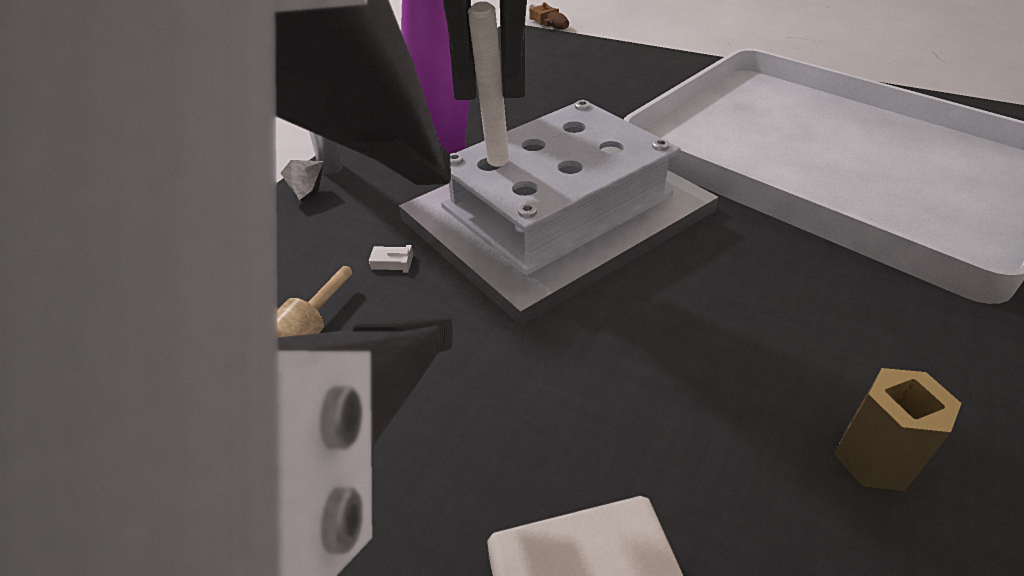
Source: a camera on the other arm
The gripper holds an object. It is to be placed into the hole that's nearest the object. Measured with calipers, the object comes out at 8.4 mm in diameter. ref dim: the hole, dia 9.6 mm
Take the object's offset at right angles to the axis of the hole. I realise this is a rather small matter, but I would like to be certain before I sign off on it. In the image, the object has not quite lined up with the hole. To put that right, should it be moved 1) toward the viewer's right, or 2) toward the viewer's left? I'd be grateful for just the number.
2
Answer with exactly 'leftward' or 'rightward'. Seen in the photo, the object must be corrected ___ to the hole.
leftward
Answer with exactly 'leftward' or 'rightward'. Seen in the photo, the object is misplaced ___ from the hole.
rightward
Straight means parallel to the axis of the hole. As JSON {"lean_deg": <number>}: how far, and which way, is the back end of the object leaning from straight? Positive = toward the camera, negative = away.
{"lean_deg": 10}
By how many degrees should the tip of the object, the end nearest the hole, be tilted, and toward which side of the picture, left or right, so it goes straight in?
2° to the left
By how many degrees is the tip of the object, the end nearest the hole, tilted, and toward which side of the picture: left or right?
2° to the right
